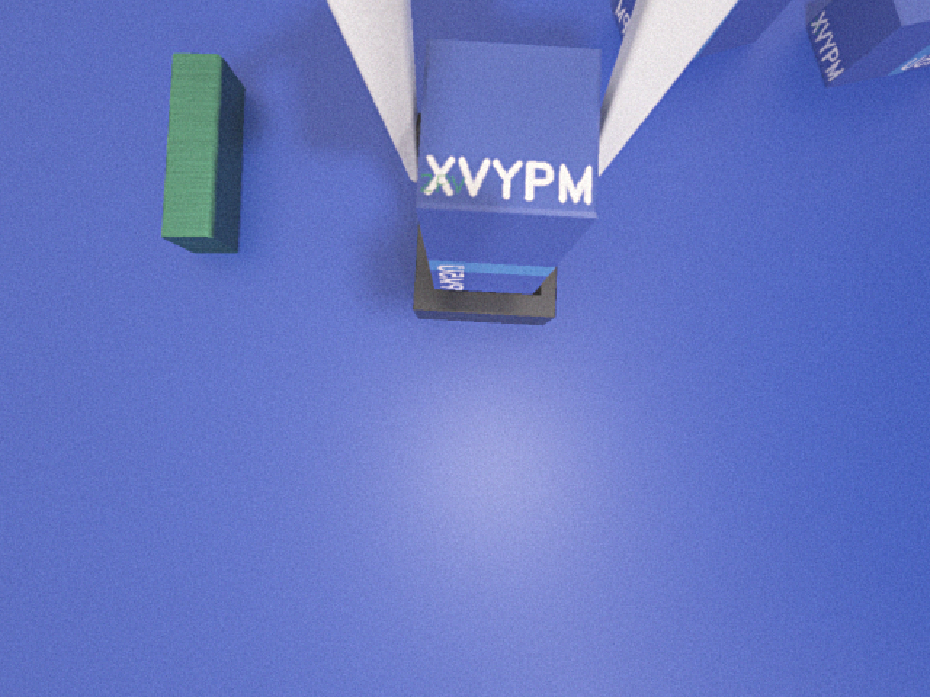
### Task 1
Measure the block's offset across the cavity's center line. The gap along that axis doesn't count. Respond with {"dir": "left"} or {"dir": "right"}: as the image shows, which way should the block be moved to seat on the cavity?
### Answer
{"dir": "right"}
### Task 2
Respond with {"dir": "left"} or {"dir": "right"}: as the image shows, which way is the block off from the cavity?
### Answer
{"dir": "left"}
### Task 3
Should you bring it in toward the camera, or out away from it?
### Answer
Out away from it
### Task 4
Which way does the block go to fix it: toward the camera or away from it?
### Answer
Away from the camera, 9.2 mm.
